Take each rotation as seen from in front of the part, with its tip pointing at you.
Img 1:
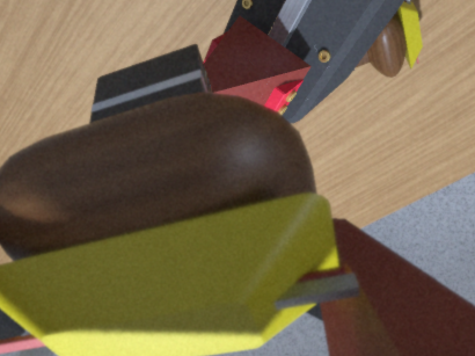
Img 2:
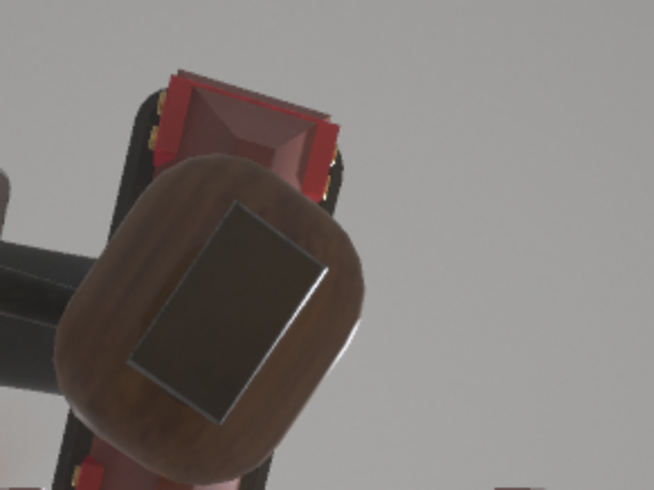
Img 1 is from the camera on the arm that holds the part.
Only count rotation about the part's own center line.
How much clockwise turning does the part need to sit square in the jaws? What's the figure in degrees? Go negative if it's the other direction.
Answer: -21
